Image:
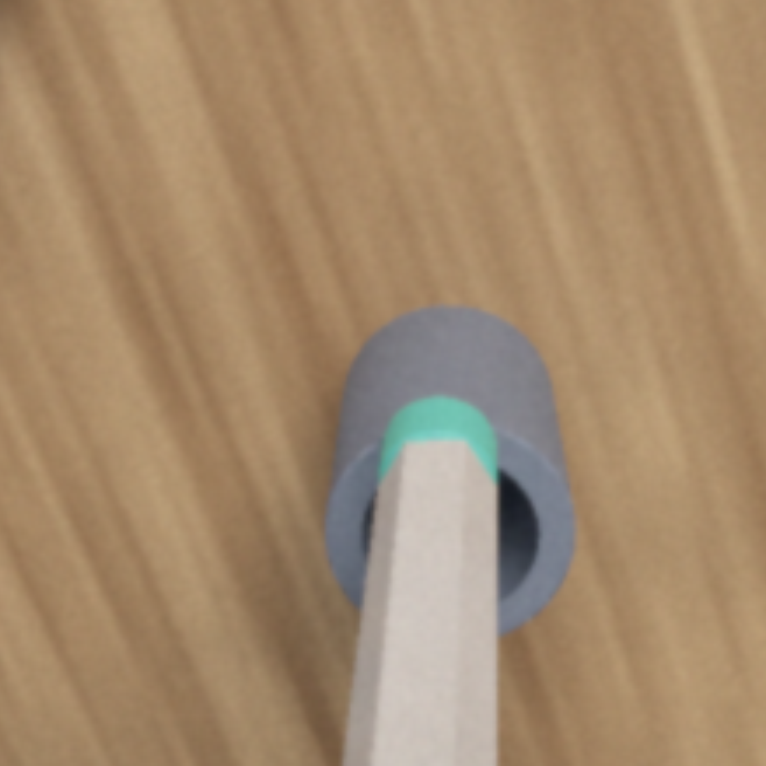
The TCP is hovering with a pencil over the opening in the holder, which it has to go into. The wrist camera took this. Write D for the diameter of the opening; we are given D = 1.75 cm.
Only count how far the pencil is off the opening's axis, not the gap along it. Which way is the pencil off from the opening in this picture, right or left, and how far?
Left, 0.9 mm
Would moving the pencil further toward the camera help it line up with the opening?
No
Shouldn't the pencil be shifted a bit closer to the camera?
No
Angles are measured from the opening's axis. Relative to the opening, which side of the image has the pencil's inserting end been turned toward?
Right
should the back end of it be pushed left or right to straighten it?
right
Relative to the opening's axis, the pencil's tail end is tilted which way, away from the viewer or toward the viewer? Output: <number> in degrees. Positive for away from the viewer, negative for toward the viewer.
4.8
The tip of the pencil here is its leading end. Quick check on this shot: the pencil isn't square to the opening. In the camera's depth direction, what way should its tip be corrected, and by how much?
Away from the camera, 4.8°
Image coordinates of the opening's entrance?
[450, 537]
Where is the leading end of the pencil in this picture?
[439, 443]
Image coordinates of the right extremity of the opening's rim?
[539, 536]
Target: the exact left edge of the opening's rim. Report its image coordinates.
[361, 538]
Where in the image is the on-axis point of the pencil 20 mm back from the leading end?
[433, 551]
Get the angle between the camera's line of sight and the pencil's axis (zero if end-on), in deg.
27.3°
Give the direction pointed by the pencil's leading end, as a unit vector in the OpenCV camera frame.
[0.04, -0.47, 0.88]
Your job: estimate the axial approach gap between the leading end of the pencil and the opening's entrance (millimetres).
0.5 mm
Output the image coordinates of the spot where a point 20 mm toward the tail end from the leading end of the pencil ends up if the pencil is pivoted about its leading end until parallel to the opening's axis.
[440, 533]
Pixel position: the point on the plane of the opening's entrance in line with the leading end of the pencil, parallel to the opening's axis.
[439, 441]
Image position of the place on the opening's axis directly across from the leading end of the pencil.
[450, 539]
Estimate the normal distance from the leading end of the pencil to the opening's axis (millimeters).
10.2 mm
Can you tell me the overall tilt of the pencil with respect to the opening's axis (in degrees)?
5.2°
